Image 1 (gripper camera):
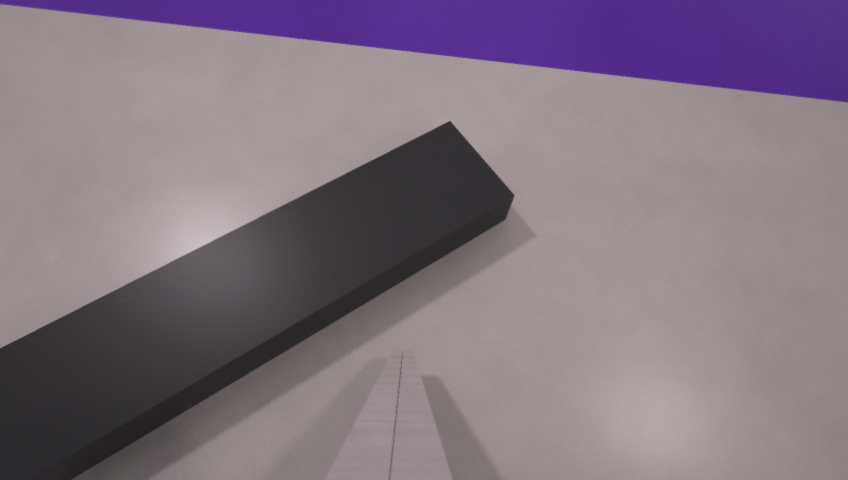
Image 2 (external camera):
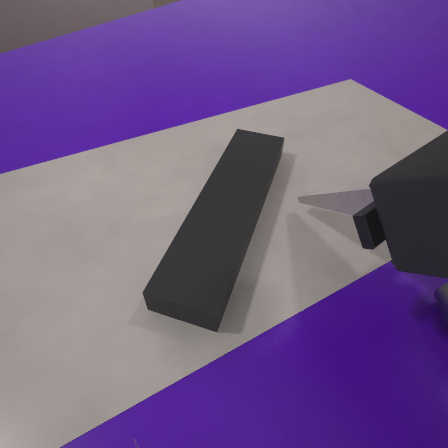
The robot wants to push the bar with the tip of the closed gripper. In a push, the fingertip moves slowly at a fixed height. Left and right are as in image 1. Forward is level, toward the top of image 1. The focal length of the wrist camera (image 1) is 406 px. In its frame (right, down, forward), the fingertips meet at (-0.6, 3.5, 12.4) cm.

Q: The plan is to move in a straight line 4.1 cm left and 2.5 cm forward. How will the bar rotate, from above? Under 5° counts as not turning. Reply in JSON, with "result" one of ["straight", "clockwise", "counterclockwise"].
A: {"result": "straight"}

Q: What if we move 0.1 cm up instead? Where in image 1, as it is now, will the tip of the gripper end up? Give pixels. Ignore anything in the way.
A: (404, 354)
